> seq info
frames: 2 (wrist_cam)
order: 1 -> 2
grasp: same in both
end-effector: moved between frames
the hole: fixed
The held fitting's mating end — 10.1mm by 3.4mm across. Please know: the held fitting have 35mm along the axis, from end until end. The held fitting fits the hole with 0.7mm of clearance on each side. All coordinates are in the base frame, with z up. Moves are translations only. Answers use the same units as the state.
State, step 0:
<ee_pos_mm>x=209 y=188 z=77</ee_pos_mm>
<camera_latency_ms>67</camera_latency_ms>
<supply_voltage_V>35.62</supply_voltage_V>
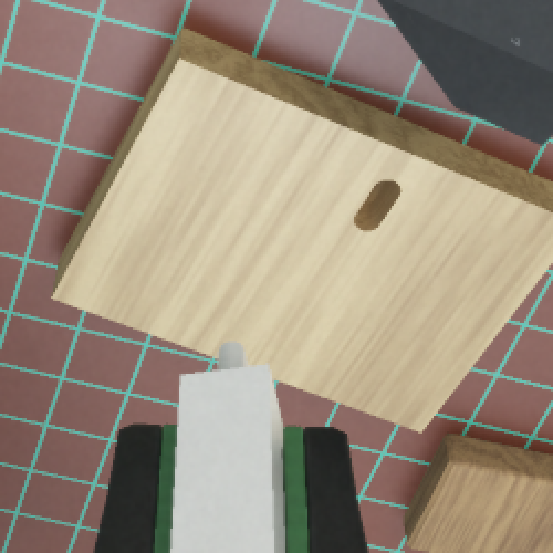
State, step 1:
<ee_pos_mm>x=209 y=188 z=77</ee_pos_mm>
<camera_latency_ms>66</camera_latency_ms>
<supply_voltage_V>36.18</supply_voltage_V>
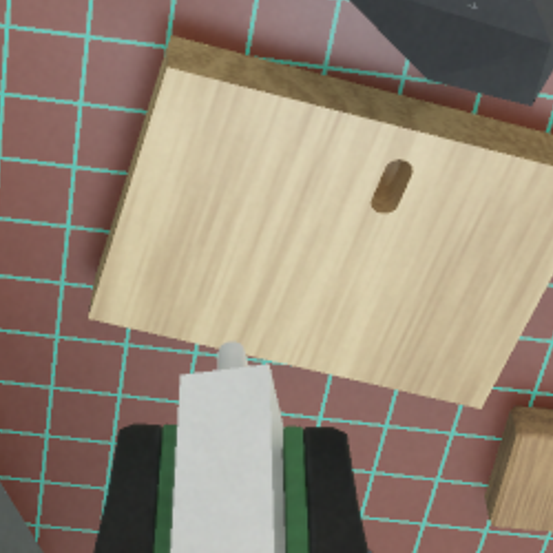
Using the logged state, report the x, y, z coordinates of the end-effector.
x=209 y=188 z=77
